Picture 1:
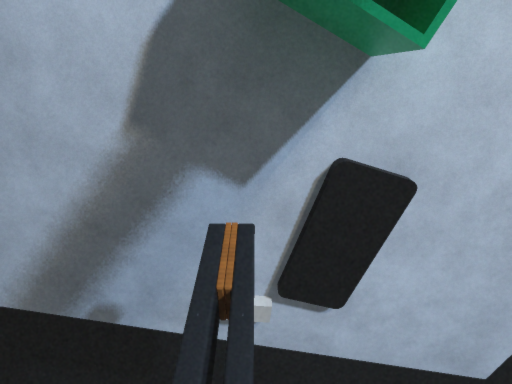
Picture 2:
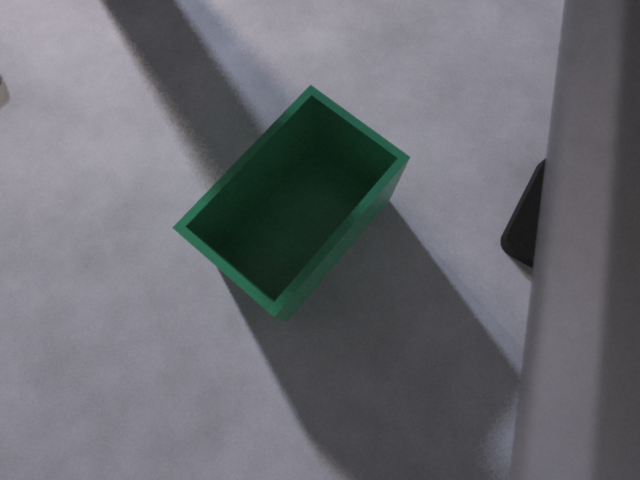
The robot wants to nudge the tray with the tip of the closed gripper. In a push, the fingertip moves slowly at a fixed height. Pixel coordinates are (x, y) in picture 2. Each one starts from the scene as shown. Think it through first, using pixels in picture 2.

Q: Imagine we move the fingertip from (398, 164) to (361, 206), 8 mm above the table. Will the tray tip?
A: Center of mass: (298, 214)
The push is 8 mm up, and the edge of the base is 48 mm past the center of mass.
Tipping takes table friction over about 6.0, and most tables have less.
Answer: No

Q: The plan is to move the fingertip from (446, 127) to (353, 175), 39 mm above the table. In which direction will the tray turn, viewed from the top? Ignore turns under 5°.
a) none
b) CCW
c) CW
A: Center of mass: (298, 214)
The line of the push goes through the center of mass.
That leaves almost no lever to turn it.
Answer: a

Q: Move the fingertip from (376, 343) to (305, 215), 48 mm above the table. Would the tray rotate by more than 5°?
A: Center of mass: (298, 214)
The line of the push goes through the center of mass.
That leaves almost no lever to turn it.
Answer: No.
